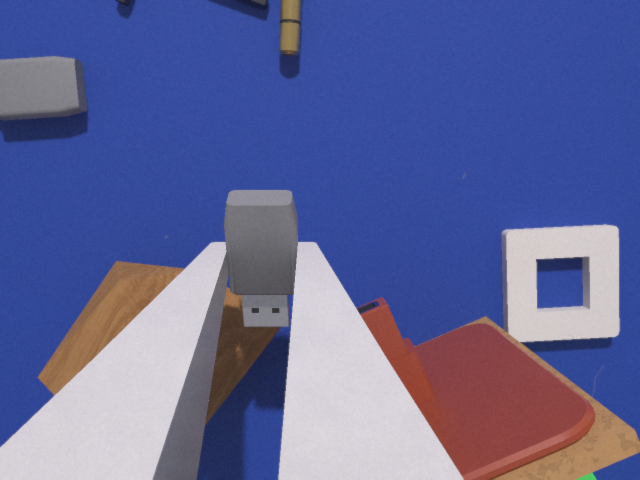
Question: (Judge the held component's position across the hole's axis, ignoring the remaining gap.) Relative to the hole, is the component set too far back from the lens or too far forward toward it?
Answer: Too far back from the lens, 12.1 mm.

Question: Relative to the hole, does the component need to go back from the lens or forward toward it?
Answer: Forward toward the lens, 12.1 mm.

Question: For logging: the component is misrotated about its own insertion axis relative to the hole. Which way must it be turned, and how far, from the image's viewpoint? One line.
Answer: counterclockwise 7.2 degrees

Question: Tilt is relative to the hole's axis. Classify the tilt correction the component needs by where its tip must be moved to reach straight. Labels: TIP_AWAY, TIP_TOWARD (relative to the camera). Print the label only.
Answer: TIP_TOWARD

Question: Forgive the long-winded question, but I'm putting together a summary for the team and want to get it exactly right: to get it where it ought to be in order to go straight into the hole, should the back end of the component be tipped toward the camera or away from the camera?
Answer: Away

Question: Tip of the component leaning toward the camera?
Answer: No

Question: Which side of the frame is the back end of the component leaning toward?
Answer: Right

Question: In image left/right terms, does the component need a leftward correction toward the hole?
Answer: No
